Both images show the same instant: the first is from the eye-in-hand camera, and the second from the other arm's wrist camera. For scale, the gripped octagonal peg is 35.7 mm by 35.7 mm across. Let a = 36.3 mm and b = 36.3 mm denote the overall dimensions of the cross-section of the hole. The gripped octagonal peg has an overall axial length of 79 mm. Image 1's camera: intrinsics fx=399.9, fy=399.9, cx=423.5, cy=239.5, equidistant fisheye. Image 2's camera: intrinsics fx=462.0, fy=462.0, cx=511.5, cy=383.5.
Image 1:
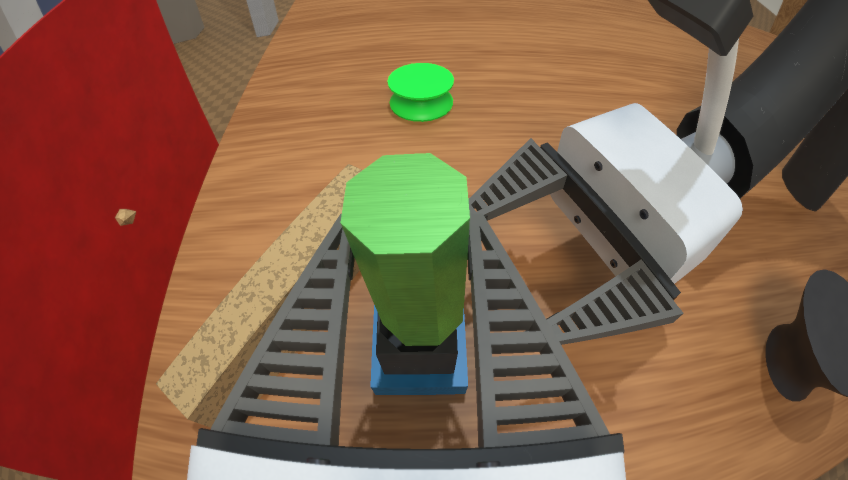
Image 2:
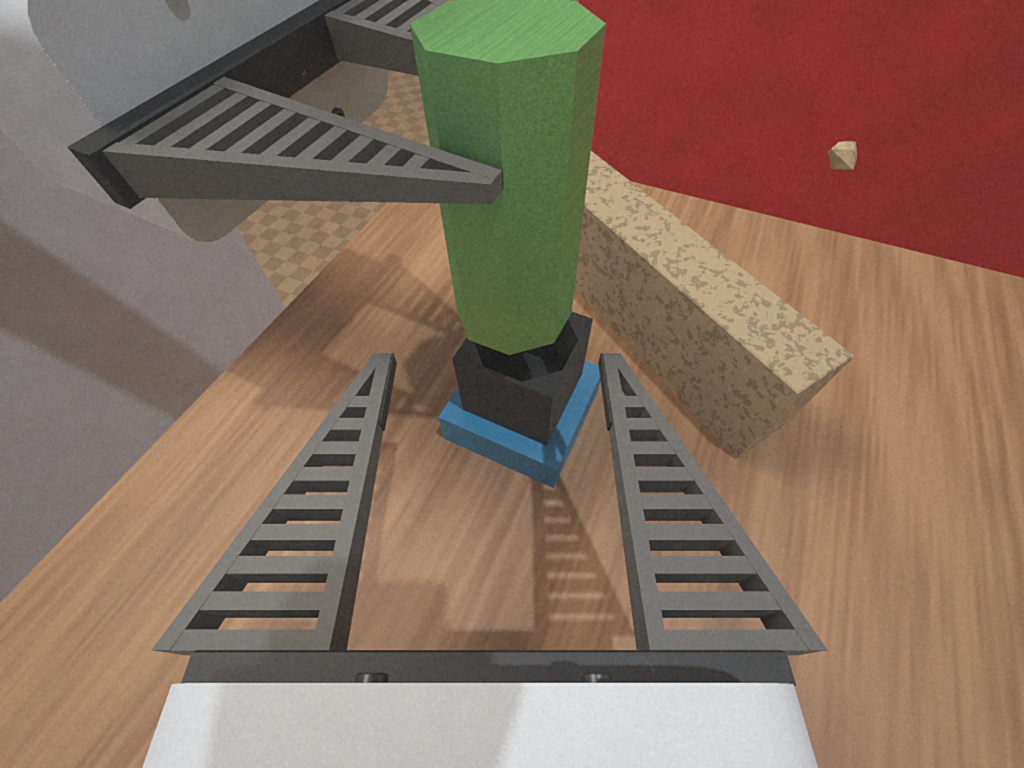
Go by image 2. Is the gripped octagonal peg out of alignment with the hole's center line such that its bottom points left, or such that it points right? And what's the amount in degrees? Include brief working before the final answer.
Bottom at [513, 310]
50 mm back along its center line: [510, 165]
If it were straight, that would be at [511, 170]
The difference has a component of 1.4 px left
At about 4.07 px/mm, that's 1.4 / 4.07 = 0.3 mm
Its top leans asin(0.3 / 50) = 0° that way
Answer: 0°
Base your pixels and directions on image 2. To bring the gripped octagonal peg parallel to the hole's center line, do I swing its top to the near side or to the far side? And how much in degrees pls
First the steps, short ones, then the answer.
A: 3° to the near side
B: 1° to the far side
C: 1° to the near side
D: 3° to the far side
If it were straight, the gripped octagonal peg would be seen about 42° from end-on
It's seen about 45° from end-on
Its top leans 45 - 42 = 3° to the far side, so its bottom points to the near side
Answer: A
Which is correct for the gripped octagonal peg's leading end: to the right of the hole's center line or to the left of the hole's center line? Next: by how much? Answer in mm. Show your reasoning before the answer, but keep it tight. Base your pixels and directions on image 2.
Bottom at [513, 310], hole at [524, 337]
Gap along the axis ≈ 16.4 mm
Pushed straight in, it lands at [514, 341]
Its miss has a component of 10.4 px left
Scale that way ≈ 2.74 px/mm
Offset = 10.4 / 2.74 = 3.8 mm
Answer: 3.8 mm left
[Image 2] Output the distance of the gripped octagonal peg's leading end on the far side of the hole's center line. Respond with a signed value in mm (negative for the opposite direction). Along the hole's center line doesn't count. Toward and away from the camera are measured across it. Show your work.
Image 2: bottom at [513, 310], hole at [524, 337]
Image 1: bottom at [422, 307], hole at [416, 316]
Let g be the gap along the axis, d the offset away from image 2's camera, and s the offset to the right in image 2
s ≈ -3.8 mm
In image 2 it looks 8.9 mm out along the axis: 0.63 g + 0.78 d + 0.01 s = 8.9
In image 1 it looks 3.0 mm across the axis (right is positive): -0.93 d - 0.36 s = 3.0
Solving: g = 16.4 mm, d = -1.8 mm
Answer: -1.8
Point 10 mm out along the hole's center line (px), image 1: [415, 308]
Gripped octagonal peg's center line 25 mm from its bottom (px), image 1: [418, 283]
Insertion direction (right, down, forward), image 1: [0.02, 0.56, 0.83]
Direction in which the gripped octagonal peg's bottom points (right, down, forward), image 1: [0.06, 0.54, 0.84]
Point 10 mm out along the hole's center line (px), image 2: [524, 319]
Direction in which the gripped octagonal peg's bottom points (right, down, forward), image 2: [0.02, 0.59, 0.81]
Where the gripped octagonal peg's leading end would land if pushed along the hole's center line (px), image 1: [423, 321]
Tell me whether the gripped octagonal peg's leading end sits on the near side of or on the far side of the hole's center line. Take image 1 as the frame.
Near side
